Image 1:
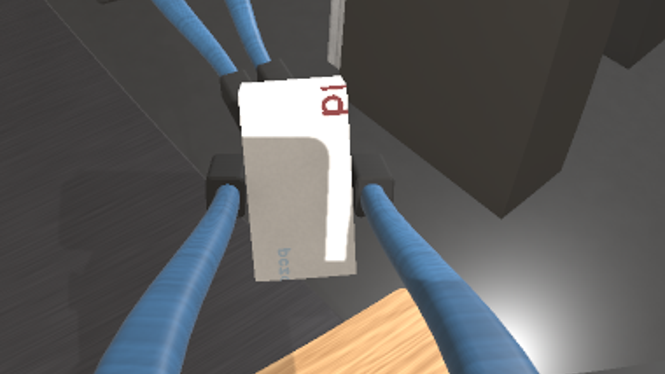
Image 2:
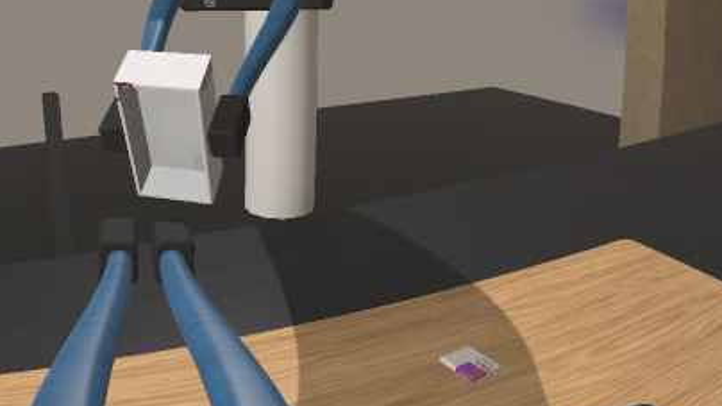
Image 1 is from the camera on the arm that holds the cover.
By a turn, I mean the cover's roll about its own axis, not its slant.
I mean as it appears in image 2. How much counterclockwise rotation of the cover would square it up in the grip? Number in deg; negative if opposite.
4
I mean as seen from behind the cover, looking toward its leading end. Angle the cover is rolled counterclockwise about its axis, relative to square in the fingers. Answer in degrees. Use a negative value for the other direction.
4
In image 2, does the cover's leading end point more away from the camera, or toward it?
Toward
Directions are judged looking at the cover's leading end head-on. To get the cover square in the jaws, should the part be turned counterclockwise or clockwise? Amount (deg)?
Counterclockwise, 4°
